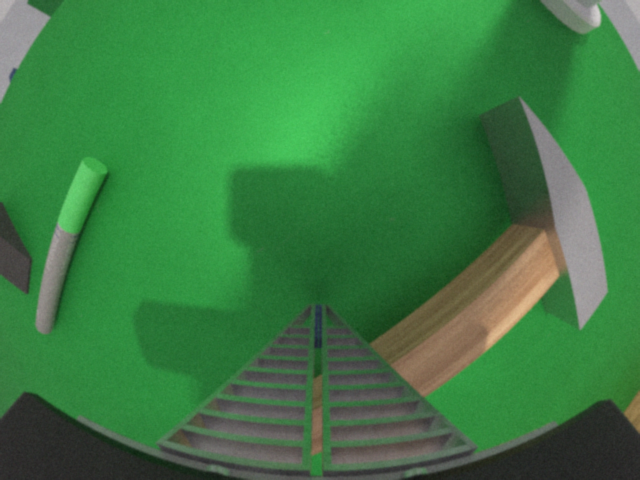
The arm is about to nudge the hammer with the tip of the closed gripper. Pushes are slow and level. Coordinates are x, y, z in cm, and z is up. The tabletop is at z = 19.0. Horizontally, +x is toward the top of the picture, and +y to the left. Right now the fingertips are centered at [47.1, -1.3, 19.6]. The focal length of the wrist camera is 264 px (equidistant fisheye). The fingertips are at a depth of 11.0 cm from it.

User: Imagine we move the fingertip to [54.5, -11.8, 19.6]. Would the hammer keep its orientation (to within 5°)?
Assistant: No.

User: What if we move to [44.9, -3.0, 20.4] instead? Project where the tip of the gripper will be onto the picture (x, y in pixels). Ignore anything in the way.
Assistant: [357, 360]

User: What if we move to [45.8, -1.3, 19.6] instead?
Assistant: [318, 335]

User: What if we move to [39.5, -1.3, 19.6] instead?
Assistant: [318, 427]
